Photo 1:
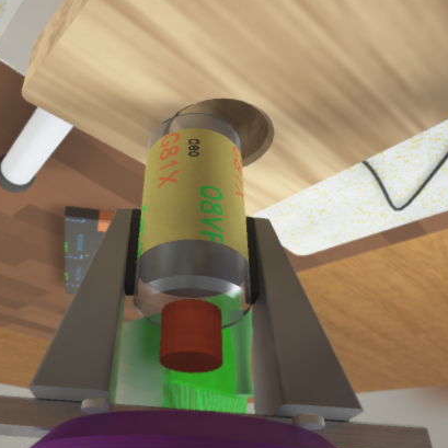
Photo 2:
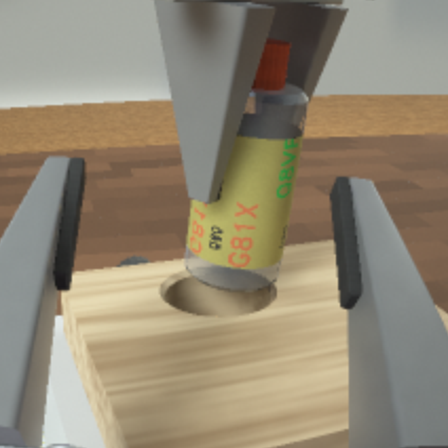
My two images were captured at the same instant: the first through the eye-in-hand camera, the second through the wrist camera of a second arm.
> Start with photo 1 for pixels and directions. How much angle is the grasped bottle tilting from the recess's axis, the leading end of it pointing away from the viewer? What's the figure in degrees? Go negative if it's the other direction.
7
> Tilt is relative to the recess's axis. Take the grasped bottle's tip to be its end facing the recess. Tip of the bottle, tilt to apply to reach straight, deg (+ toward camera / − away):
7°
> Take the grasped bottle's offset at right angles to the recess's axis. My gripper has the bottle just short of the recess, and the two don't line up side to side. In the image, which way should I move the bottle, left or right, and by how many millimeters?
Right, 7 mm
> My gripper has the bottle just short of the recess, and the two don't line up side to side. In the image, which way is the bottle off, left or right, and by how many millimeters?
Left, 7 mm
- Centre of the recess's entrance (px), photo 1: (217, 139)
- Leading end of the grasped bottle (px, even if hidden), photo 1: (193, 145)
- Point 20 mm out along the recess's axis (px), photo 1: (219, 193)
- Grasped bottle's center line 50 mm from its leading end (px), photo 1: (191, 290)
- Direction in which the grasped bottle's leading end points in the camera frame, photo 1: [0.06, -0.82, 0.57]
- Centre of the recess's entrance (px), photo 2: (218, 289)
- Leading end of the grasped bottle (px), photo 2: (230, 273)
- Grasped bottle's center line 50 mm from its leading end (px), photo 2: (255, 105)
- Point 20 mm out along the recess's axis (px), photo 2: (220, 224)
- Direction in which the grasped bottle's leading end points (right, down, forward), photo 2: [-0.09, 0.92, 0.37]
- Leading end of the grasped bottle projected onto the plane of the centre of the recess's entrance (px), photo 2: (230, 280)
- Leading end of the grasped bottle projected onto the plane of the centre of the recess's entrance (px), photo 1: (193, 138)
